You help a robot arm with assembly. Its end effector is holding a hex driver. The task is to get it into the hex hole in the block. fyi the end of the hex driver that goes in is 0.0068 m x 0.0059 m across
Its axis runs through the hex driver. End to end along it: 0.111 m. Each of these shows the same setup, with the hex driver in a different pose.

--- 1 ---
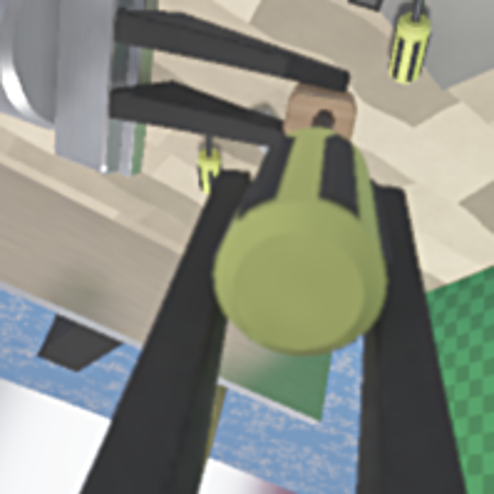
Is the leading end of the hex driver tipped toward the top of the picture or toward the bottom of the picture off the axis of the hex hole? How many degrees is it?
Down, 1°

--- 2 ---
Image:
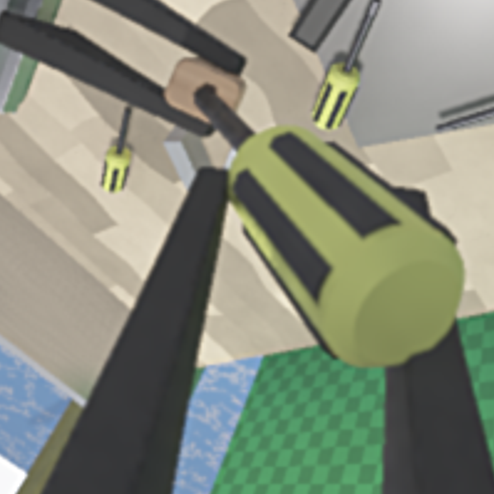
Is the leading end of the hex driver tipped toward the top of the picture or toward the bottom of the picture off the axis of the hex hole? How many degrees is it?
Up, 12°
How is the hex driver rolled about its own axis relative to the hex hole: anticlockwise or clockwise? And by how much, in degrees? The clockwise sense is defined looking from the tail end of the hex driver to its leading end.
0°
